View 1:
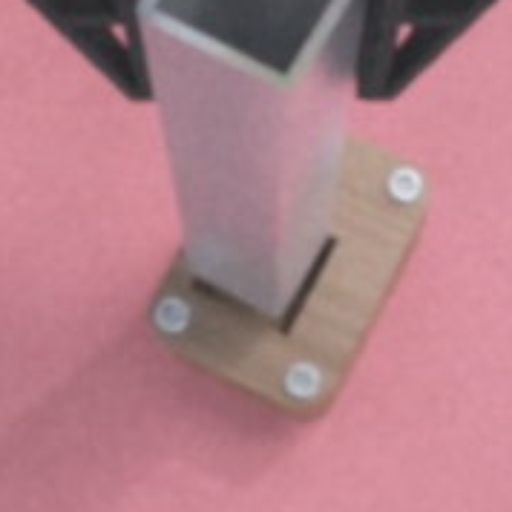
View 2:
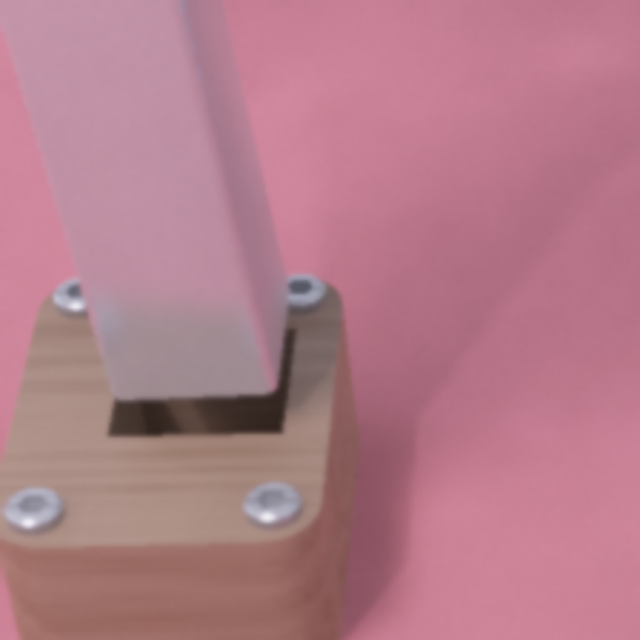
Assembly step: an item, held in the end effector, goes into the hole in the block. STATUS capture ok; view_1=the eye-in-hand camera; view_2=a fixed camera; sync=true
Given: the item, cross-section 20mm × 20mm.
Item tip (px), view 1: (258, 249)
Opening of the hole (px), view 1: (264, 263)
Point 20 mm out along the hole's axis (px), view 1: (254, 232)
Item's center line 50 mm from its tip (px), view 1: (257, 128)
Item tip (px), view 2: (202, 340)
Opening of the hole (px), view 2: (203, 382)
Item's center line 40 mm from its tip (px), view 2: (133, 80)
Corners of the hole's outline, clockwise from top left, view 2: (127, 331), (296, 329), (283, 433), (106, 437)
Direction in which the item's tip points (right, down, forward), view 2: [0.01, 0.65, 0.76]
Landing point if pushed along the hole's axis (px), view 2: (209, 384)
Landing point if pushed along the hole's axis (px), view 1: (261, 259)
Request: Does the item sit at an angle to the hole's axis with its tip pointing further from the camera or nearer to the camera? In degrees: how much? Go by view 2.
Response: Further, 4.7°
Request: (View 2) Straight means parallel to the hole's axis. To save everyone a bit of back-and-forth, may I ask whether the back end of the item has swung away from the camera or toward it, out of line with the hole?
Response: Toward
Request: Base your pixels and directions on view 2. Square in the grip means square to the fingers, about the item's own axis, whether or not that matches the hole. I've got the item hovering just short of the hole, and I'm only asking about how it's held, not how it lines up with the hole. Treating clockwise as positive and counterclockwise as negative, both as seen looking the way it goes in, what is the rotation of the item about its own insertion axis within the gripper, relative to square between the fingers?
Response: 29.4°
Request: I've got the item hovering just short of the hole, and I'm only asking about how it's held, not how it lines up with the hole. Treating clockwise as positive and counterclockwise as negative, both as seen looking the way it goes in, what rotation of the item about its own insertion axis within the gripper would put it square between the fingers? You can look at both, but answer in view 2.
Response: -29.4°
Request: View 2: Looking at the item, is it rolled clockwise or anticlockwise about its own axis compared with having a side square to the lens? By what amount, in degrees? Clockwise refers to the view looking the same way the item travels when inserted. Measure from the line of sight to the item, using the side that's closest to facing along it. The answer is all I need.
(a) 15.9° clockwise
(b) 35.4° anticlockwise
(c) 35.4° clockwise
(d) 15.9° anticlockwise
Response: a
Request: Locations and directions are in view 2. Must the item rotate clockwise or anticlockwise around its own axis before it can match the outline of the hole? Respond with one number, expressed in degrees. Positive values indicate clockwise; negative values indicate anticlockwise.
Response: -1.4
